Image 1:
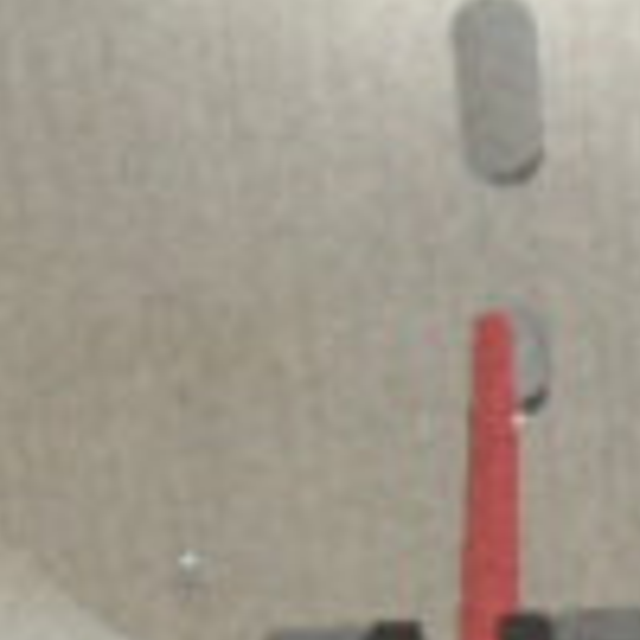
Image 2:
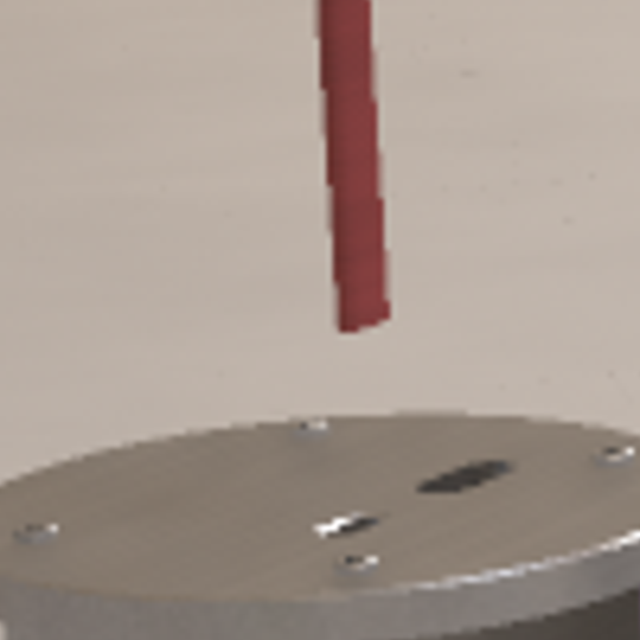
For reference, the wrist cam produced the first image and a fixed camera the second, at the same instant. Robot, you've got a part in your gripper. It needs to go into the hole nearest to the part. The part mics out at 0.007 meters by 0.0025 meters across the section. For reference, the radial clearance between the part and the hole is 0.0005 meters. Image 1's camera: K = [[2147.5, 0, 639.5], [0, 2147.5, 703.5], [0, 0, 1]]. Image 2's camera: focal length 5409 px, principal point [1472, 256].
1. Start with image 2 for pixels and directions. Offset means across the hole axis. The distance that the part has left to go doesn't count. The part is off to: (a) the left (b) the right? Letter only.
b

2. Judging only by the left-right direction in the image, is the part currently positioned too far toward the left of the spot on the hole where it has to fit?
No

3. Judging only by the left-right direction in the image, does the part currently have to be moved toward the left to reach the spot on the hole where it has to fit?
Yes

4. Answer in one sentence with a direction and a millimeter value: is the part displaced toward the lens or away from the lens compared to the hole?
It is displaced 5.7 mm away from the lens.
